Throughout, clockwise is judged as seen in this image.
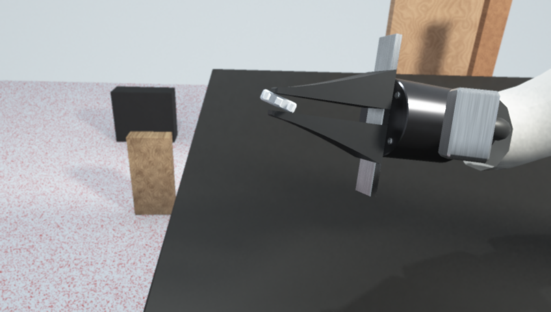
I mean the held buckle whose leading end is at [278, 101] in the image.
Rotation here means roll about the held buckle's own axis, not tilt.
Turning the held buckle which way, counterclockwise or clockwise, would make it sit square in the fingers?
Counterclockwise
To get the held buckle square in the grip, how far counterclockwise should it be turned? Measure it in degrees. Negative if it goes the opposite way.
17
